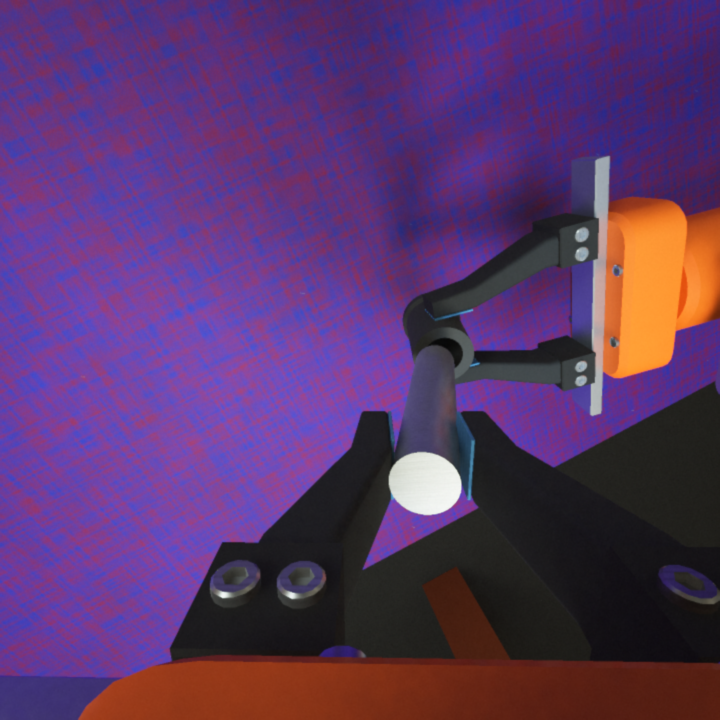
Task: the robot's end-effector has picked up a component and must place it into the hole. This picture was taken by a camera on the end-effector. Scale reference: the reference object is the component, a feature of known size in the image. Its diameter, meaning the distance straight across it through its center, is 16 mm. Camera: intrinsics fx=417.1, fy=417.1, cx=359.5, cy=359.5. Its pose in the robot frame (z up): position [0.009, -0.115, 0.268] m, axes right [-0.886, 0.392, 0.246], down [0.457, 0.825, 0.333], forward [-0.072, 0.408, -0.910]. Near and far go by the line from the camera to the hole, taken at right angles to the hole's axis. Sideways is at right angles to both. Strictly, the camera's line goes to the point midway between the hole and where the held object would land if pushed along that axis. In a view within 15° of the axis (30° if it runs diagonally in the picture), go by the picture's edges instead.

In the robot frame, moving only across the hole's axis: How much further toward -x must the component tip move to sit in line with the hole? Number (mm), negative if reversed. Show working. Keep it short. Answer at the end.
Move to the right ≈ 4.6 mm, along [-0.96, 0.04, 0.29]
Move away from the viewer ≈ 1.5 mm, along [0.04, 1.00, -0.01]
x: 4.6 × -0.96 + 1.5 × 0.04 = -4.4 mm
=> +4.4
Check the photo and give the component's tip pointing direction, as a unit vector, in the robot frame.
[-0.38, 0.21, -0.90]
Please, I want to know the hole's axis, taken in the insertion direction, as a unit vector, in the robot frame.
[-0.29, 0.00, -0.96]
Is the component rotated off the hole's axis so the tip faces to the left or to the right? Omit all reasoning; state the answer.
Right
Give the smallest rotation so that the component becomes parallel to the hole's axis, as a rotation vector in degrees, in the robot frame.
[-11, -6, 3]
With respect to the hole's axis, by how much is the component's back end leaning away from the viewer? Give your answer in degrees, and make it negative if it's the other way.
-12
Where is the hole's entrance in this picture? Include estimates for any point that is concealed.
(443, 355)
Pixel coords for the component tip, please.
(434, 363)
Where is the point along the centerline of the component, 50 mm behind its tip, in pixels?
(430, 414)
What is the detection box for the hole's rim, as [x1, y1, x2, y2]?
[423, 337, 463, 372]
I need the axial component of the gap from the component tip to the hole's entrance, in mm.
7.6 mm
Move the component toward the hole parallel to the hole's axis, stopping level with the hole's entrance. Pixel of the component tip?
(432, 355)
